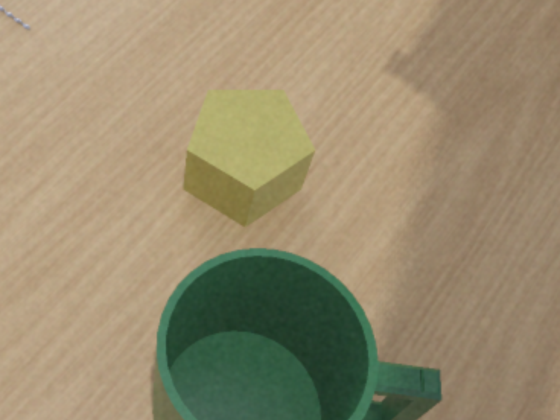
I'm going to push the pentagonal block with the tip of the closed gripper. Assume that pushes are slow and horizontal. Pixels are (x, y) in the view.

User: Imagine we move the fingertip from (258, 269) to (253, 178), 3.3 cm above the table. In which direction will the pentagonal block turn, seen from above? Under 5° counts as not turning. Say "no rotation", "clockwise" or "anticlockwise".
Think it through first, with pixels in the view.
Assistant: In the view, it goes mostly up.
The center of mass is at (245, 153). Projected to the push's height, it's at (248, 140).
The push's line passes through the center of mass.
Pushing up, through the center of mass, slides it with almost no turn.
Answer: no rotation
